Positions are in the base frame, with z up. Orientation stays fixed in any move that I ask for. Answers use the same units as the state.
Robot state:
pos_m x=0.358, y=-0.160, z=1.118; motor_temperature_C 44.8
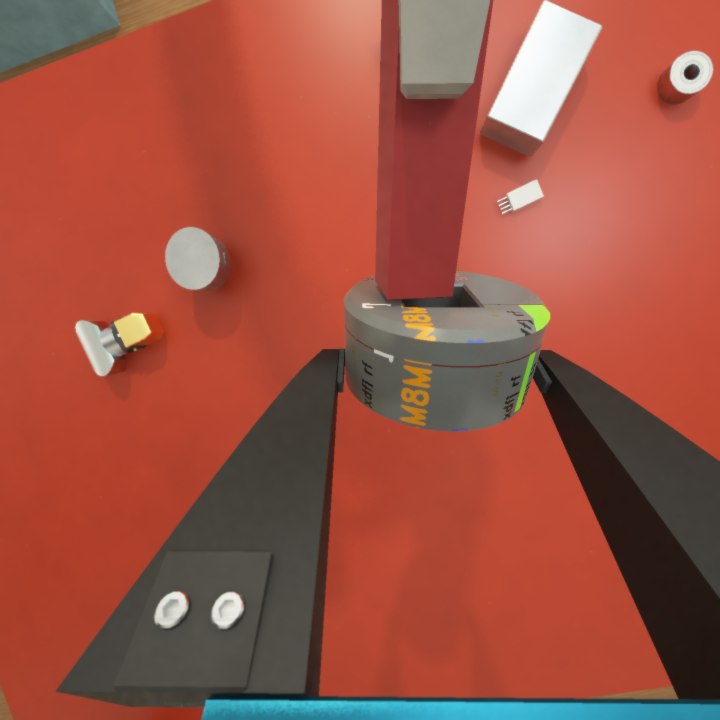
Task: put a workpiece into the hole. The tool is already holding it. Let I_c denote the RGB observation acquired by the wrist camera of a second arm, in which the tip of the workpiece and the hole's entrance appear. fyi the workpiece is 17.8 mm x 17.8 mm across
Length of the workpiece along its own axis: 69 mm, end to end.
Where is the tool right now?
x=0.358, y=-0.160, z=1.118
